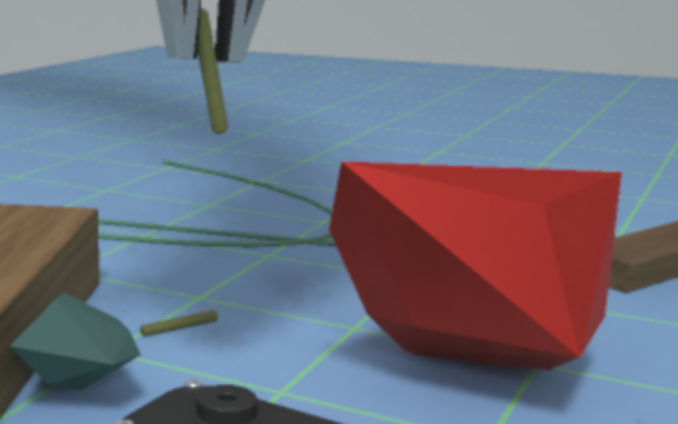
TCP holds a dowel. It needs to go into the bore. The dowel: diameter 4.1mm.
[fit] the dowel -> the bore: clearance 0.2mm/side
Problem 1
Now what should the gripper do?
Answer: Tilt the dowel's rear end 12 deg right and 4 deg to the far side, pivoting on its tip. Move the dowel 3.5 mm right and 24.3 mm to the near side. Then guide it straight in.
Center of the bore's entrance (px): (227, 396)
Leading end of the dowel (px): (220, 132)
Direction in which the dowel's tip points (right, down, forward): [0.21, 0.86, 0.46]
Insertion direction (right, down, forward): [0.00, 0.91, 0.42]
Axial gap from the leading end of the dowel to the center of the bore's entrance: 59.7 mm
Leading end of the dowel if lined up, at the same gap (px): (235, 153)
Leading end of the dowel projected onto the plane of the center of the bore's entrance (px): (214, 357)
